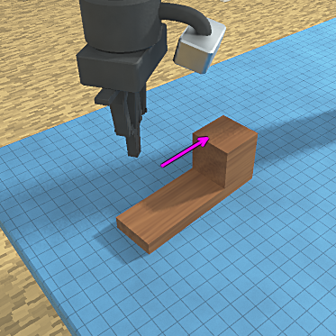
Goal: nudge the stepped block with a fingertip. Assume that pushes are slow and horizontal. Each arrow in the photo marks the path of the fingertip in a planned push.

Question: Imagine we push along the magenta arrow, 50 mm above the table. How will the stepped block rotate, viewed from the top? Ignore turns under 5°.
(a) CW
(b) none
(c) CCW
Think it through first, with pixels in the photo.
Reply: The push goes from [162, 165] to [206, 138].
In the photo, it goes mostly right.
The center of mass is at [206, 173]. Projected to the push's height, it's at [207, 154].
The push's line passes above the center of mass.
Pushing right, above the center of mass, turns it clockwise.
Answer: a
